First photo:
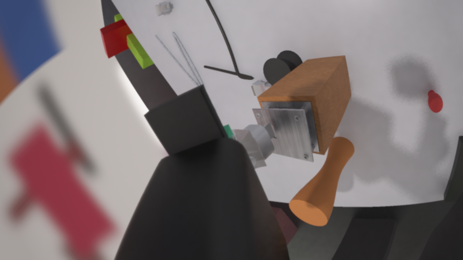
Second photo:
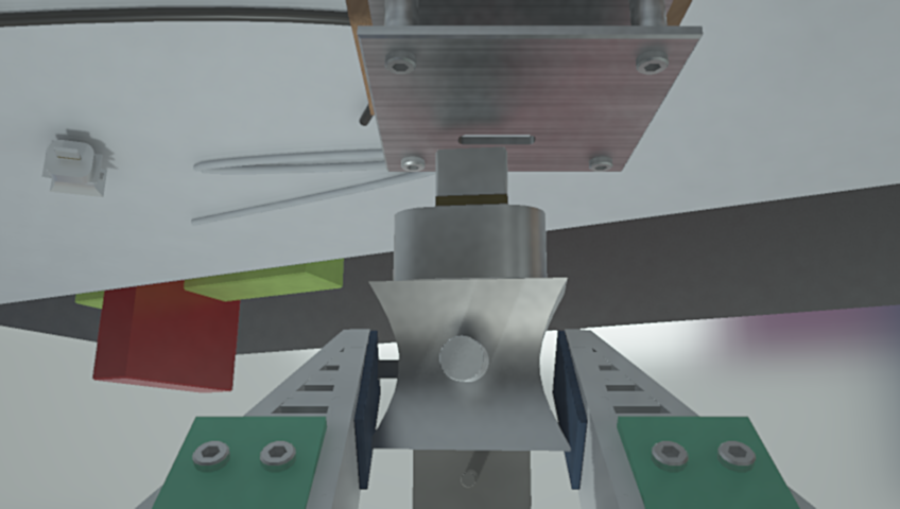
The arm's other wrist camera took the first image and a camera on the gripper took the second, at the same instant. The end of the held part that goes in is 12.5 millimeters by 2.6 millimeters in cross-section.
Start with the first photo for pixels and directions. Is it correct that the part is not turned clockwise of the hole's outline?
Yes

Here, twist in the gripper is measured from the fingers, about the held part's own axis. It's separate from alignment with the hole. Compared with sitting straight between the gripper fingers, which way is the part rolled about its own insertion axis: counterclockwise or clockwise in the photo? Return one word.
counterclockwise

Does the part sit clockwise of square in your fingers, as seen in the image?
No

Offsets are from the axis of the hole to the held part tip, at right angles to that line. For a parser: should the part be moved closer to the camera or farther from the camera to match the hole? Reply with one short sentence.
It should be moved farther from the camera.

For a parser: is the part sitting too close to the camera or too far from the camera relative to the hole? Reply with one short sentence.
It is too close to the camera.

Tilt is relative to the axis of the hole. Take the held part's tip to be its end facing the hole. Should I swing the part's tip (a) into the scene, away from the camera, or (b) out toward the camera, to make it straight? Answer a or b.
a

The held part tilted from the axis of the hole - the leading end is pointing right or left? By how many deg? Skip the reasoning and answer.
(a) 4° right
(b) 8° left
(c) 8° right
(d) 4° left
a

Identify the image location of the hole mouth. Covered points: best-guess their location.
[273, 131]

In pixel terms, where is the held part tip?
[271, 129]

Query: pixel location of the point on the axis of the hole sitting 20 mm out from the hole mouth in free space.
[258, 146]

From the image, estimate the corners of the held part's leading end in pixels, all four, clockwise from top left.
[267, 122], [269, 122], [275, 135], [272, 135]

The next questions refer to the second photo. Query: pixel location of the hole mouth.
[496, 140]

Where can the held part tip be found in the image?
[471, 150]

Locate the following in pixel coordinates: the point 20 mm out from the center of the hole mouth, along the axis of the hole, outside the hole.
[498, 247]

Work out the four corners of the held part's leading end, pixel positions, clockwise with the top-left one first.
[437, 149], [504, 146], [505, 151], [439, 154]

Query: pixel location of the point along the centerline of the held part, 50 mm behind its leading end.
[473, 444]

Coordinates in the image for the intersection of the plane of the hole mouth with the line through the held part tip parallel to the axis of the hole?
[471, 136]

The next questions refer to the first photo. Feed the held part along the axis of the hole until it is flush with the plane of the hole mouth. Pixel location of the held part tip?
[273, 127]
